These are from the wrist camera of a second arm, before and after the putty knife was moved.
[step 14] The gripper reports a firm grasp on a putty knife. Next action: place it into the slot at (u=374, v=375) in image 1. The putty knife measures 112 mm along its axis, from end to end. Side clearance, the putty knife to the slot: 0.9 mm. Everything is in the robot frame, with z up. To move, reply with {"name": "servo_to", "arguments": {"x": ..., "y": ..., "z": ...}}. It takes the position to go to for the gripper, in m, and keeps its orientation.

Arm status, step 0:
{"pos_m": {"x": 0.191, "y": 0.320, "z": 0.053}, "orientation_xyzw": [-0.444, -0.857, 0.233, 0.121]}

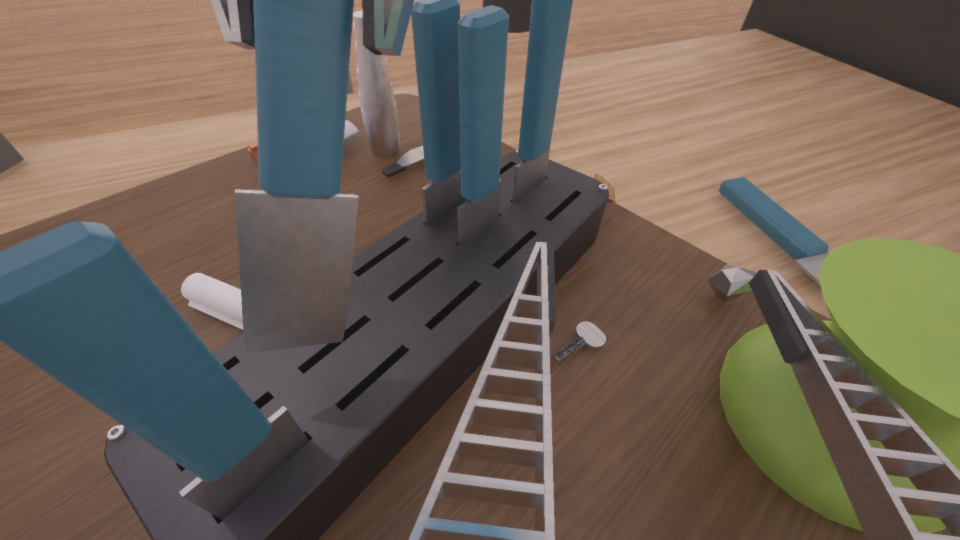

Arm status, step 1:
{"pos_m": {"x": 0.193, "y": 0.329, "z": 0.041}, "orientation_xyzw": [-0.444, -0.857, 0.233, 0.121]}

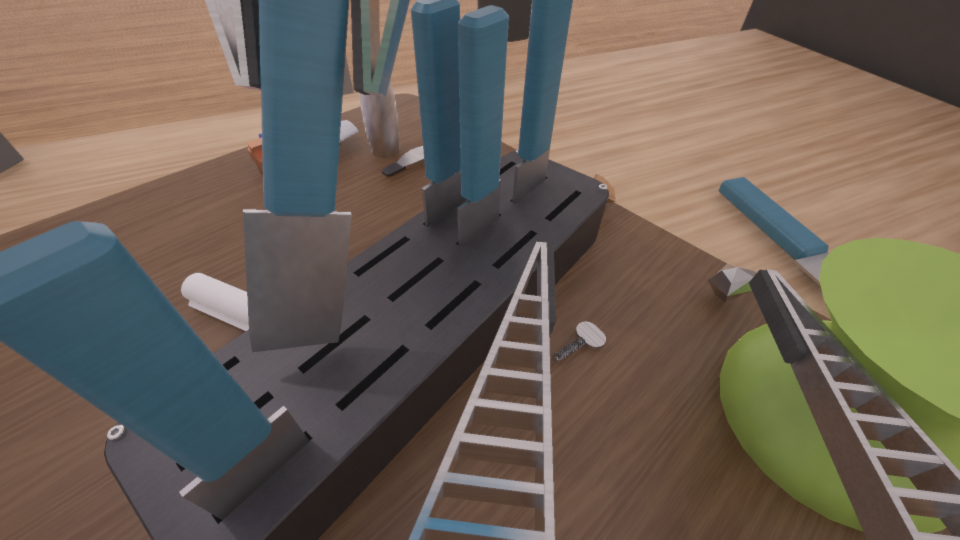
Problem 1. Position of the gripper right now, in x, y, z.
{"x": 0.193, "y": 0.329, "z": 0.041}
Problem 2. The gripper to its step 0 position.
{"name": "servo_to", "arguments": {"x": 0.191, "y": 0.320, "z": 0.053}}
